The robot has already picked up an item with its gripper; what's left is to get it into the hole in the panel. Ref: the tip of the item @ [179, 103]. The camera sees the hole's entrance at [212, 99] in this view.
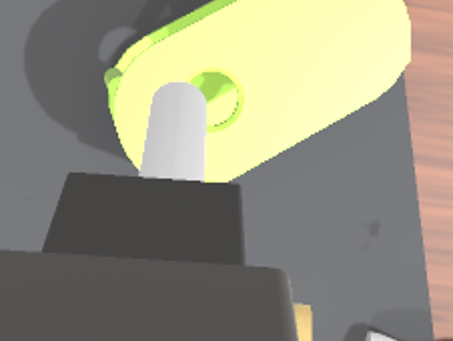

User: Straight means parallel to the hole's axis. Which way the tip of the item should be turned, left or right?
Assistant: It should be turned to the left.
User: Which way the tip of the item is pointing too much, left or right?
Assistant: It points too much to the right.
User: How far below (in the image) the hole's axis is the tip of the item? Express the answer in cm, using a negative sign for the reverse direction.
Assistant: -0.31
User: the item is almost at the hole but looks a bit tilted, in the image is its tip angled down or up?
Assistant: its tip is angled up.
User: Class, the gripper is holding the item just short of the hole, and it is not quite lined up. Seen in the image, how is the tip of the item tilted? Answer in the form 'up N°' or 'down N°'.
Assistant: up 17.4°
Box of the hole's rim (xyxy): [184, 71, 239, 127]
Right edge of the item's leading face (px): [200, 104]
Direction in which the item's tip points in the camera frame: [-0.02, -0.31, 0.95]
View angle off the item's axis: 25.1°
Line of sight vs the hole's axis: 11.4°
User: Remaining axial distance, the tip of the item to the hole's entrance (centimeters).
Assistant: Hard to tell from nearly end-on: probably 2.20 to 4.50 cm. A side view would settle it.
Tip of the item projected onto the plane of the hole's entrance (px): [164, 87]
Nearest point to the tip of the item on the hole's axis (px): [234, 117]
